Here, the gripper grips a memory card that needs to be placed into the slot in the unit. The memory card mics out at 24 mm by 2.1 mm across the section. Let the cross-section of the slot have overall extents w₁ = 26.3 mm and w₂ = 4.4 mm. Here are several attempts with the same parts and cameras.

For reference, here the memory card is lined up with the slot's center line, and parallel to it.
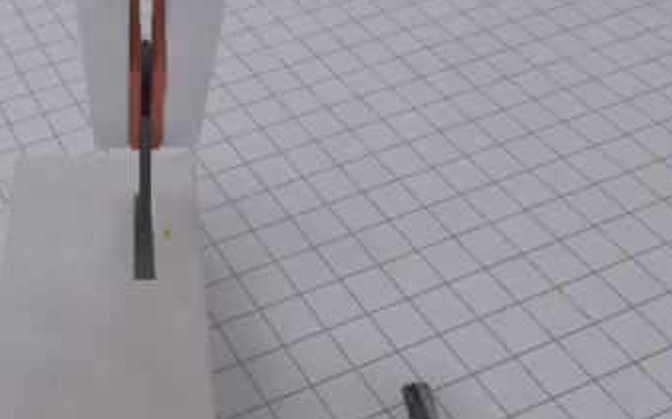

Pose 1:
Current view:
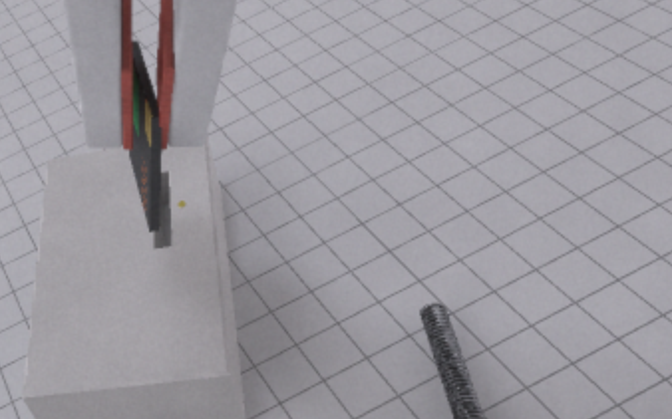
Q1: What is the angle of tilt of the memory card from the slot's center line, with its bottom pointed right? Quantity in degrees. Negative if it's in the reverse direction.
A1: -13
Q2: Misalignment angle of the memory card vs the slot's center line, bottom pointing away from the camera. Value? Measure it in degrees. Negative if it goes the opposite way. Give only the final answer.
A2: +3
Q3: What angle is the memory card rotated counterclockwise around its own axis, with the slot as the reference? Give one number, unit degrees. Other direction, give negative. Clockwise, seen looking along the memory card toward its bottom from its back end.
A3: +10
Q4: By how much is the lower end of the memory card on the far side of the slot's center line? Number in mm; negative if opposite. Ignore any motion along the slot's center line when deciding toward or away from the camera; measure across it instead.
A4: -19.0
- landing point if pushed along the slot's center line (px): (168, 265)

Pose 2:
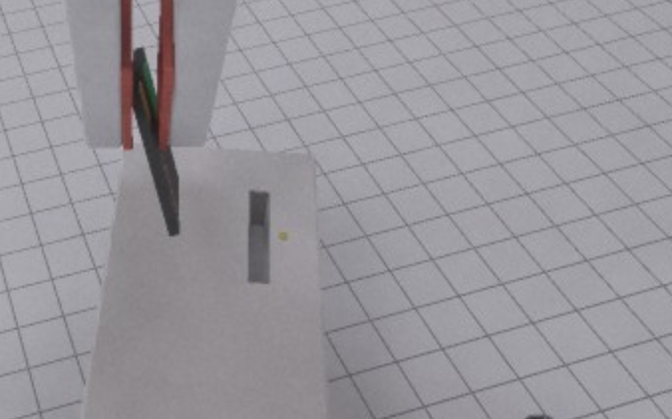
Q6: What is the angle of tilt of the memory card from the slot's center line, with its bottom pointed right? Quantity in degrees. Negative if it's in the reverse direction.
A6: +17
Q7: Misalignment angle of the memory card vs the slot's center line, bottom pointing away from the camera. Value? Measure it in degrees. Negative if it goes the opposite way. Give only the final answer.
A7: -17
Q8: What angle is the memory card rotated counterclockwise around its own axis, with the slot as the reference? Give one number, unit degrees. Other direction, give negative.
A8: +6
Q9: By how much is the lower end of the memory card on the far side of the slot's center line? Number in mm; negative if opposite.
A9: -5.5
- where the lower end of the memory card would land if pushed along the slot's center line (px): (172, 243)

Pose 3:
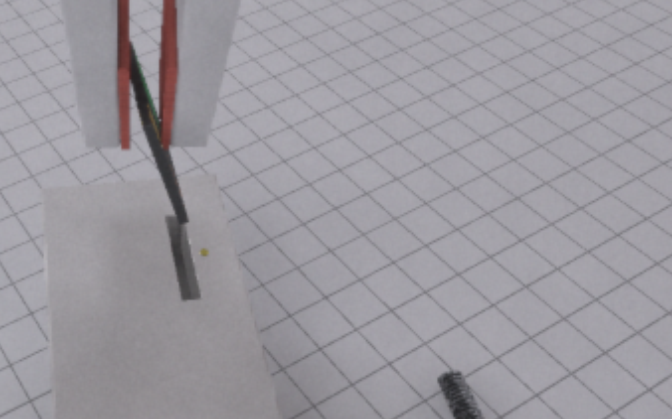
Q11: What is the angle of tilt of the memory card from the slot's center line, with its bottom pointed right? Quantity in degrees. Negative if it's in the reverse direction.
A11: +14
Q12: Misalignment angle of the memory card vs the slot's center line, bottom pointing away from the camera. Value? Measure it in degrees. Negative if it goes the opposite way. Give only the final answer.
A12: +7
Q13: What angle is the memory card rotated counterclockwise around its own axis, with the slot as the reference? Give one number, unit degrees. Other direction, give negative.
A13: +2
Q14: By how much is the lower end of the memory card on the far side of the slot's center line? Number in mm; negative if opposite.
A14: +0.4
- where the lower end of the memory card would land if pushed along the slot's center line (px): (170, 252)

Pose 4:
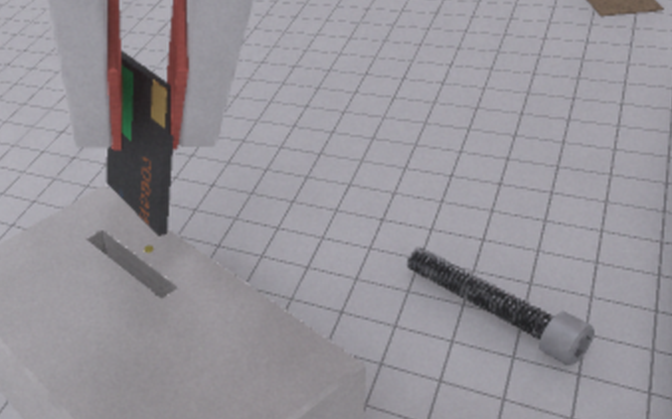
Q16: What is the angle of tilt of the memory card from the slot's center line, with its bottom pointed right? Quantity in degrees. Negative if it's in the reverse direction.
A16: -10
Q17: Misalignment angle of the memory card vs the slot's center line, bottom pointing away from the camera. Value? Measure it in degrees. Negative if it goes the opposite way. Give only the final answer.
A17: -6
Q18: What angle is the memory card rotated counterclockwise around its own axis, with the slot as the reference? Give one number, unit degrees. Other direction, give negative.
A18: -10
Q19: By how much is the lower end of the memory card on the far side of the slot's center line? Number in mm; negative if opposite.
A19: +6.3
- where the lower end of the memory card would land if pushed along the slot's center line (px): (140, 240)

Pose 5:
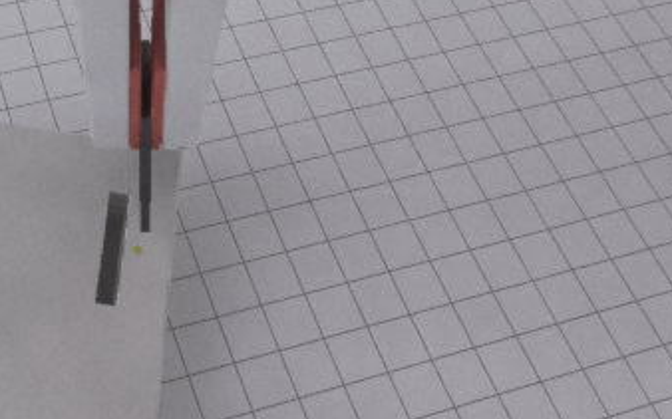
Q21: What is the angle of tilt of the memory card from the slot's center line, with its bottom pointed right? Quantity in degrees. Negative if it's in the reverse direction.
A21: +11
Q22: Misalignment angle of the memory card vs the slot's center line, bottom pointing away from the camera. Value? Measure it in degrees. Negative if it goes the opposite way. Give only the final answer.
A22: -15
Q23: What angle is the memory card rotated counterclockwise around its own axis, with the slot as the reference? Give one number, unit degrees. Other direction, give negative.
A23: +5
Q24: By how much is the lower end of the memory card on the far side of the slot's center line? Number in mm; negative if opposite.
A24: +13.0
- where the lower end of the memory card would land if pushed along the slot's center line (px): (141, 199)

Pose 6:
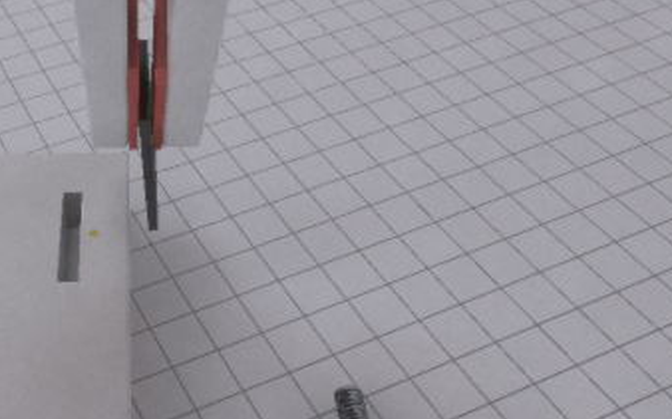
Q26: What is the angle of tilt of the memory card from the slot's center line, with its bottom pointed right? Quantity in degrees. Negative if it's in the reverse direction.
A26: +4
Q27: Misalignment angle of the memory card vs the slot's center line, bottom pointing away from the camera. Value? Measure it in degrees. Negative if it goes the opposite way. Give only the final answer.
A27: +2
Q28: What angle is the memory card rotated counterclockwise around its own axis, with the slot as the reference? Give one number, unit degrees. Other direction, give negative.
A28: 0
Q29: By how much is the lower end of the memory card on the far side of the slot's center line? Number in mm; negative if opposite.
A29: +5.3
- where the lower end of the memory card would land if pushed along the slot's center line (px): (151, 214)

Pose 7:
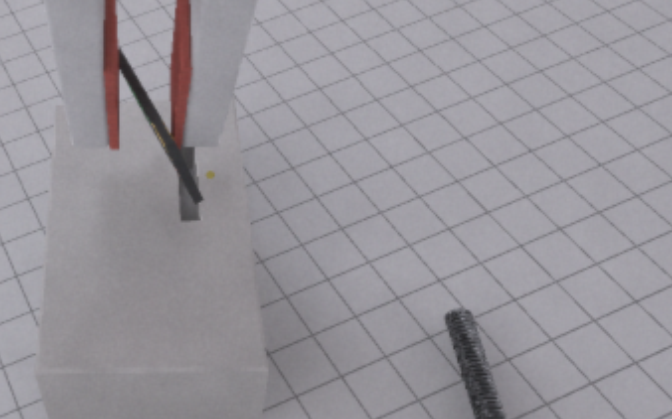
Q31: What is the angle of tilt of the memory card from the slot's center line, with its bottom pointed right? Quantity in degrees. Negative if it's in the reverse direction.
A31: +11
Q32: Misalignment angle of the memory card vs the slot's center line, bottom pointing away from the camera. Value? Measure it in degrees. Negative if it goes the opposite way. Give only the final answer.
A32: +18
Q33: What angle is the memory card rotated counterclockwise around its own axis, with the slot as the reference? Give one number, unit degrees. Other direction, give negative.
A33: +23
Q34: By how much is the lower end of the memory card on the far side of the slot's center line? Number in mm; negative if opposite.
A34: -4.6
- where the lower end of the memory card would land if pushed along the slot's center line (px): (175, 191)
